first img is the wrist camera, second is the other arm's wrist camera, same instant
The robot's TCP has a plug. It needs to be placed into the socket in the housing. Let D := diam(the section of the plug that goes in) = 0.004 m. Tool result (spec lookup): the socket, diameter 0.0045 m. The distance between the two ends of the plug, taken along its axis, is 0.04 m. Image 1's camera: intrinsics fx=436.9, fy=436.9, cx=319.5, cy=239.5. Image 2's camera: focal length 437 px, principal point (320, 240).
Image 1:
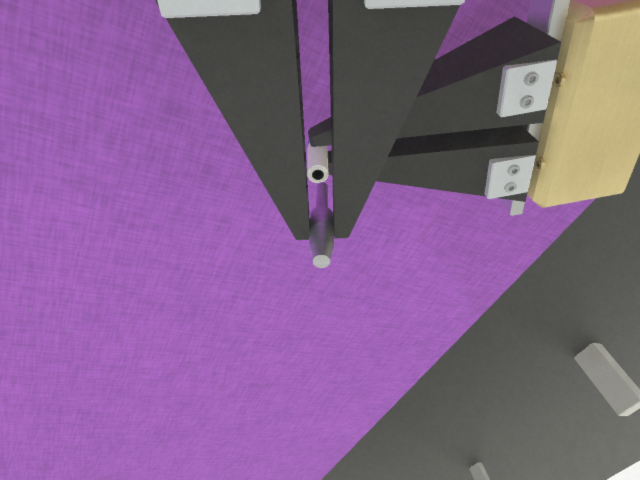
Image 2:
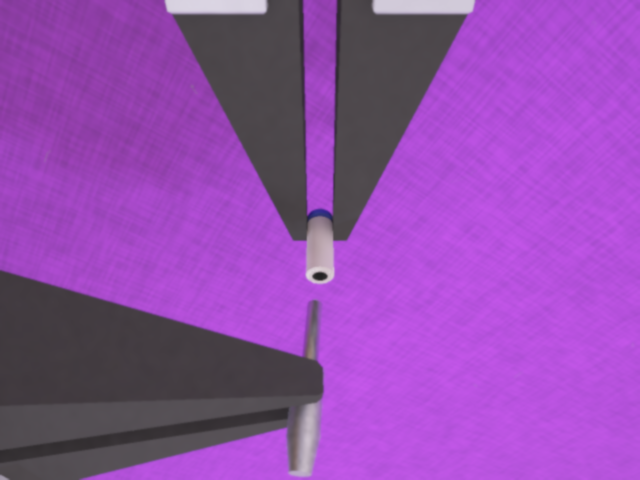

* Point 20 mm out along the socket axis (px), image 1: (318, 208)
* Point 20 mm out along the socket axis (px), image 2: (320, 342)
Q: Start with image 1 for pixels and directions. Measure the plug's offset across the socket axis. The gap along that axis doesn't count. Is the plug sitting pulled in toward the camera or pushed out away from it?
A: Pulled in toward the camera, 1.4 mm.
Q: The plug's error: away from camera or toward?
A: Toward the camera.
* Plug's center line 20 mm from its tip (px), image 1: (321, 219)
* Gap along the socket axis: 9.4 mm
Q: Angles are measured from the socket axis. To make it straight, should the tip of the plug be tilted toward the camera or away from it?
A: The tip should be tilted 3.9° toward the camera.
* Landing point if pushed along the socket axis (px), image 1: (321, 171)
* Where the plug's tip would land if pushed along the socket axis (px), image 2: (315, 272)
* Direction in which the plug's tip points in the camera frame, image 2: [0.07, -0.77, 0.64]
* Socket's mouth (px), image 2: (320, 276)
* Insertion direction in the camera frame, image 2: [0.00, -0.76, 0.65]
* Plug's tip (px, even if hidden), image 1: (322, 186)
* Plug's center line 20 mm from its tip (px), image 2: (308, 377)
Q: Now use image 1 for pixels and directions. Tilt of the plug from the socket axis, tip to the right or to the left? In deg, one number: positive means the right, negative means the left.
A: 1.3
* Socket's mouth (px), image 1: (317, 174)
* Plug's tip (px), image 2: (315, 302)
